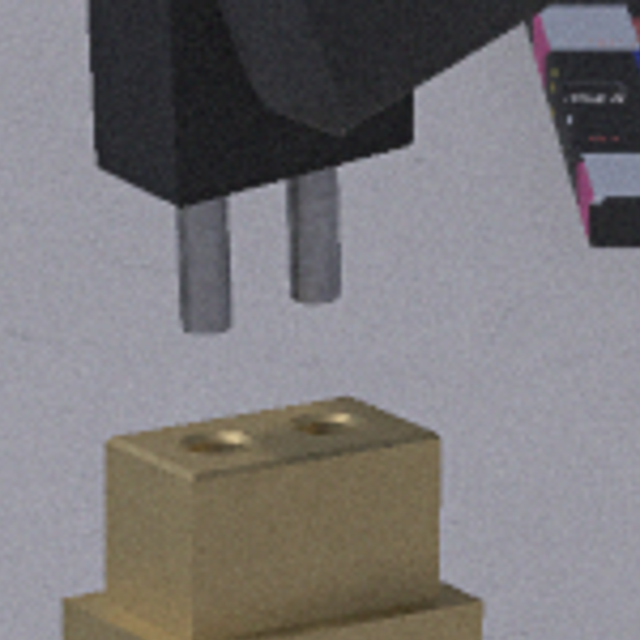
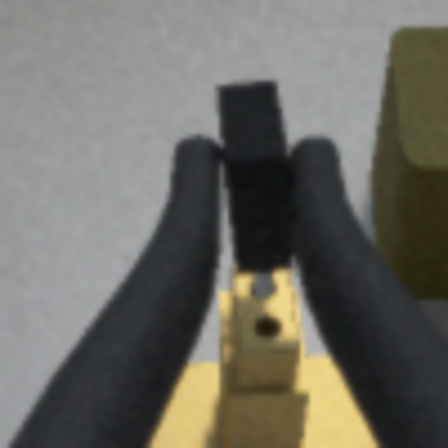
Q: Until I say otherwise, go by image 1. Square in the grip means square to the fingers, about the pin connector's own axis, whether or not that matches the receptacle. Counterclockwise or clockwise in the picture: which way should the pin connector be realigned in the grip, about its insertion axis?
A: clockwise
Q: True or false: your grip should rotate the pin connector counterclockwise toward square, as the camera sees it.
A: False
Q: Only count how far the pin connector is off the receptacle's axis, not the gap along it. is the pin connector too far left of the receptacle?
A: yes
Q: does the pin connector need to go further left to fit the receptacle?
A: no
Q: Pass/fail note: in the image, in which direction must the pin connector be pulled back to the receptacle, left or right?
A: Right
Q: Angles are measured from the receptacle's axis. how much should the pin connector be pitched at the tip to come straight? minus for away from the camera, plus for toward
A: +5.9°
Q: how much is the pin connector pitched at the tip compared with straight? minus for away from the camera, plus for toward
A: -5.9°
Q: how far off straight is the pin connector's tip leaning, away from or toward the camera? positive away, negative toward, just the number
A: +5.9°
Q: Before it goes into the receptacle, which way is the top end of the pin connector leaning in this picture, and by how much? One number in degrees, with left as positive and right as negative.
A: 2.6°
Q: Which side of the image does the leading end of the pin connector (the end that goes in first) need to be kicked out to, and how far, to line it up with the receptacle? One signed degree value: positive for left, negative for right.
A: 2.6°
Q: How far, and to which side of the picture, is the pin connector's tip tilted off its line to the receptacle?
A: 2.6° to the right
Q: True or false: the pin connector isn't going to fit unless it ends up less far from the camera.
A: False
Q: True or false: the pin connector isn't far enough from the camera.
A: True
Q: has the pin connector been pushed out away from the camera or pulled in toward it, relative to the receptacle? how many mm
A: pulled in toward the camera, 1 mm
